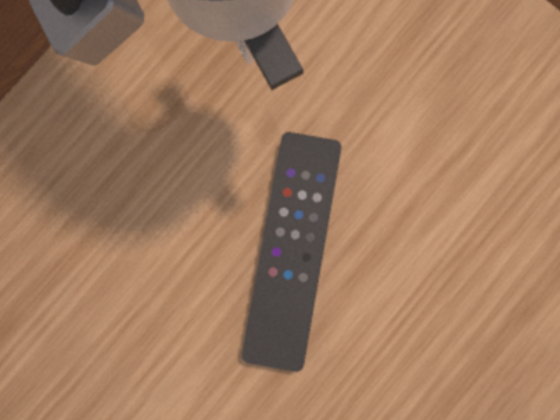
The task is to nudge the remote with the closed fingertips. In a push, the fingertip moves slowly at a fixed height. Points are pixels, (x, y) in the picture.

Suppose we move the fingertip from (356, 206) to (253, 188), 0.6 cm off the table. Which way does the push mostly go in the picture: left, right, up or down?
left

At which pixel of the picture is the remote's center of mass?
(292, 250)

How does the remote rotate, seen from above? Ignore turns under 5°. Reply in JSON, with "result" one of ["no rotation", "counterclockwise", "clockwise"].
{"result": "counterclockwise"}
